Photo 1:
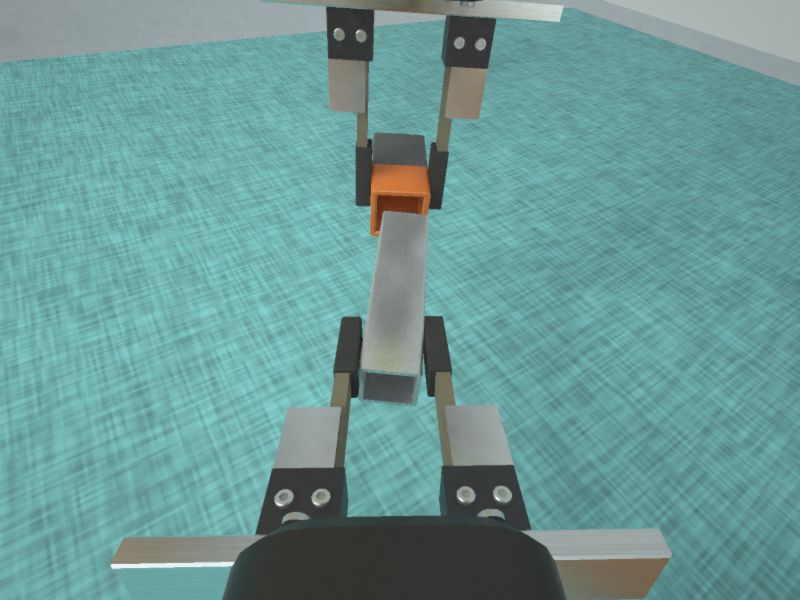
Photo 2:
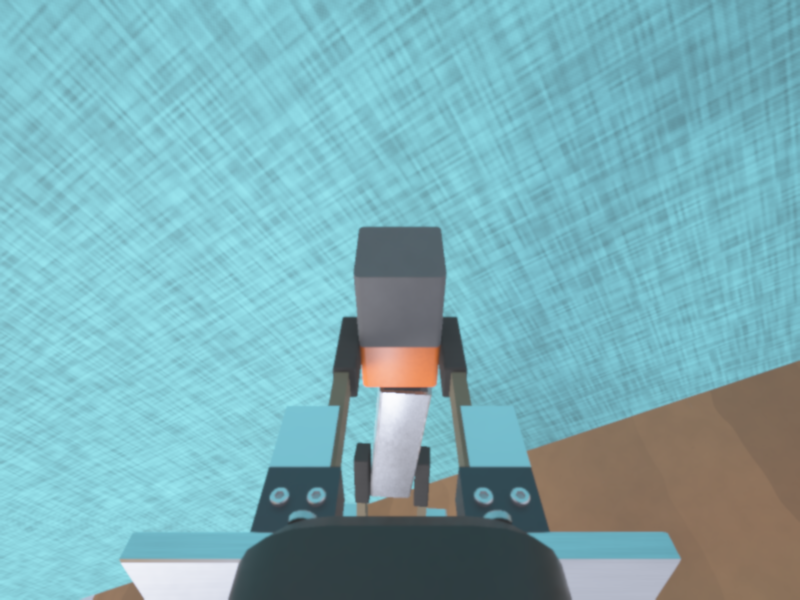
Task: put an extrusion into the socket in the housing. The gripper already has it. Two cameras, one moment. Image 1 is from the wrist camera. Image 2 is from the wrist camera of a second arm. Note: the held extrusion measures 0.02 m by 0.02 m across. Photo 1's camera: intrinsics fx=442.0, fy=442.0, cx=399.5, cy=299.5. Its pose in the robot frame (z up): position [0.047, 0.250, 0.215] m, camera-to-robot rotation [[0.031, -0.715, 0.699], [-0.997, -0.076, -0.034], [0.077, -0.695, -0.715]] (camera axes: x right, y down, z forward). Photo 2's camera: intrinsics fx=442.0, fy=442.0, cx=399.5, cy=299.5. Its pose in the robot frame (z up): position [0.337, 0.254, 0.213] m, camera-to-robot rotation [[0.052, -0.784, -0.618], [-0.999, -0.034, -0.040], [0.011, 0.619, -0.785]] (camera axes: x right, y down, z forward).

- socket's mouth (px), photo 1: (399, 215)
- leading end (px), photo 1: (404, 230)
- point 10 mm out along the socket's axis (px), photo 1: (399, 230)
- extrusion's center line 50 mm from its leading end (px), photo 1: (395, 315)
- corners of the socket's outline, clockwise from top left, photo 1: (377, 196), (423, 198), (419, 234), (376, 232)
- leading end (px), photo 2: (405, 373)
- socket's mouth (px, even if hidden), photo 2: (400, 359)
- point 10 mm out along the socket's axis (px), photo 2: (400, 376)
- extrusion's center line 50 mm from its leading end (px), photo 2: (395, 443)
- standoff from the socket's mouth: 10 mm
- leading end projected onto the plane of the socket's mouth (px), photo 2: (405, 357)
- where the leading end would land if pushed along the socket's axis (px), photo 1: (403, 217)
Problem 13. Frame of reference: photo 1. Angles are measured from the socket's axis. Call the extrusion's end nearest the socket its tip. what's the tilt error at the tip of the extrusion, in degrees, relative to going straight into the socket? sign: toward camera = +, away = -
-2°
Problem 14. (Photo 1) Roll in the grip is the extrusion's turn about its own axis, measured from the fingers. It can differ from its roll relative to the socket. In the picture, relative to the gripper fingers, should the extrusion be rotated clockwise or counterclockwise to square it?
It should be rotated counterclockwise.
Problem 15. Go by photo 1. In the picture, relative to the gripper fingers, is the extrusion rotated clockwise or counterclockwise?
It's rotated clockwise.
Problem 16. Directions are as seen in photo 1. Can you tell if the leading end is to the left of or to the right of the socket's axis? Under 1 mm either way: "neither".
right
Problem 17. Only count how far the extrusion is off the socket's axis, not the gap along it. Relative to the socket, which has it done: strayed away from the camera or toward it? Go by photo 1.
away
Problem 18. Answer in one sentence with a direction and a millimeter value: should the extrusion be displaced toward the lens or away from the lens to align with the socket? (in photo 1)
It should be displaced 1 mm toward the lens.
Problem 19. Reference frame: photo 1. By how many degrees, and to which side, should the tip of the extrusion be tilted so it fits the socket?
5° to the left
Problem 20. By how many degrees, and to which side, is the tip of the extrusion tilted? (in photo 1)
5° to the right
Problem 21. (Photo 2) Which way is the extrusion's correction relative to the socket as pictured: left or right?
Left
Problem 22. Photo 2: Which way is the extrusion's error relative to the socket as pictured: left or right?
Right
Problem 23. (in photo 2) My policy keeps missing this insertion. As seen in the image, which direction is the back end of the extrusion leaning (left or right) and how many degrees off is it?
Left, 5 degrees
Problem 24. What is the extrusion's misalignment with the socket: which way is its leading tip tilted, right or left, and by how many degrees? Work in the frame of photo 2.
Right, 5 degrees
